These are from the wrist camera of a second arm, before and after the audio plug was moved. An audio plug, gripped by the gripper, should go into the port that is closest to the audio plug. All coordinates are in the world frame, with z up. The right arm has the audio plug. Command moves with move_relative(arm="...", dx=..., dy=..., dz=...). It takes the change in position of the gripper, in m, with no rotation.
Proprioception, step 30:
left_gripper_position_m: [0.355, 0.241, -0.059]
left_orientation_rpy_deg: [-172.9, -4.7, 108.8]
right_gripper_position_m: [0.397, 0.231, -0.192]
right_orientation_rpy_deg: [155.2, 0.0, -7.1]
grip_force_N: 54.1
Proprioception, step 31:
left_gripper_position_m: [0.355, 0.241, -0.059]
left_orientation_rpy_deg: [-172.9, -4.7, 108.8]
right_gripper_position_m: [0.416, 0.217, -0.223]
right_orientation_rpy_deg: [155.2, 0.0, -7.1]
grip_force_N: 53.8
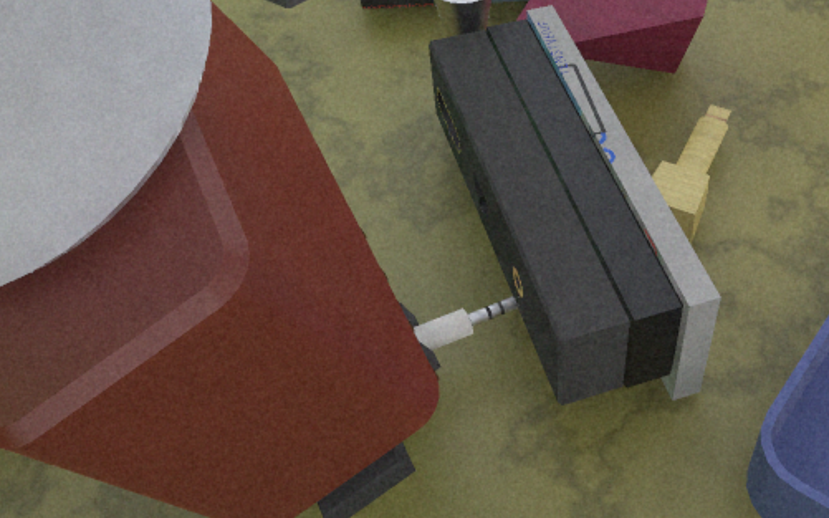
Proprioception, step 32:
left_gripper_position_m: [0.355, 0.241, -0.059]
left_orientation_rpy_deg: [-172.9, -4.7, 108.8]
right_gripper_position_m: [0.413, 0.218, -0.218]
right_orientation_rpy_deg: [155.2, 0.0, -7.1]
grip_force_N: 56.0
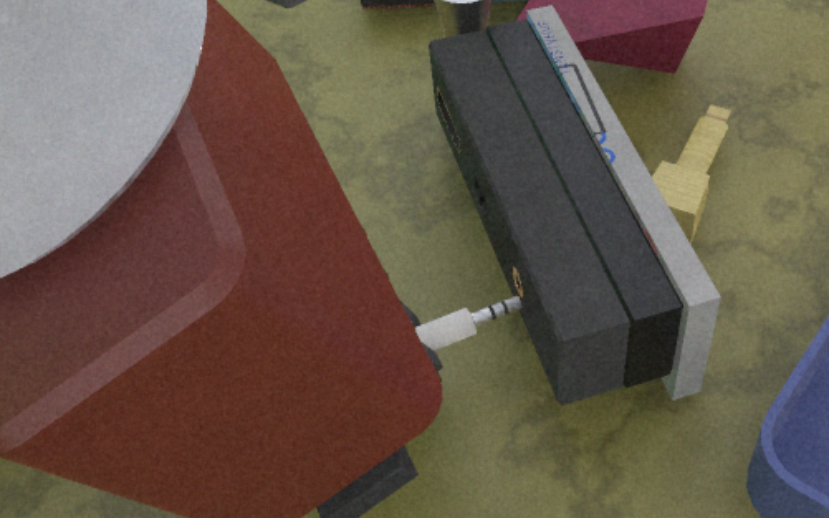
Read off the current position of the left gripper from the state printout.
[0.355, 0.241, -0.059]
